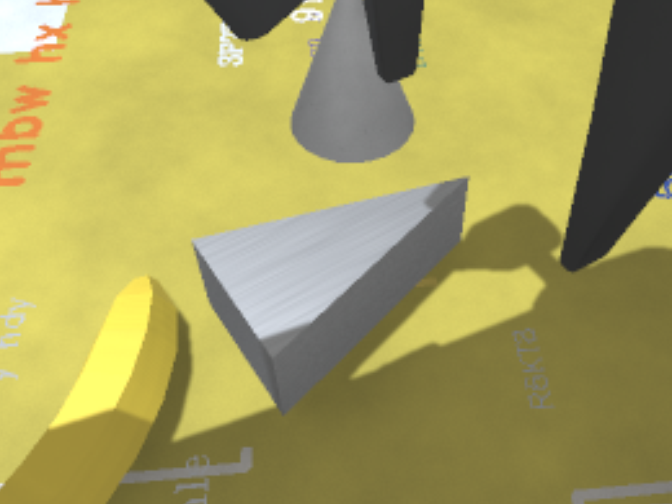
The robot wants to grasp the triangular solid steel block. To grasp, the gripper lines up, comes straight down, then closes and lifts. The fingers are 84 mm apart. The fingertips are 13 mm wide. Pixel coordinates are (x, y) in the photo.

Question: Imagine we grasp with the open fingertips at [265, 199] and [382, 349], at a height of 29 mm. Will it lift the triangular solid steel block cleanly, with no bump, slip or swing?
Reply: Yes
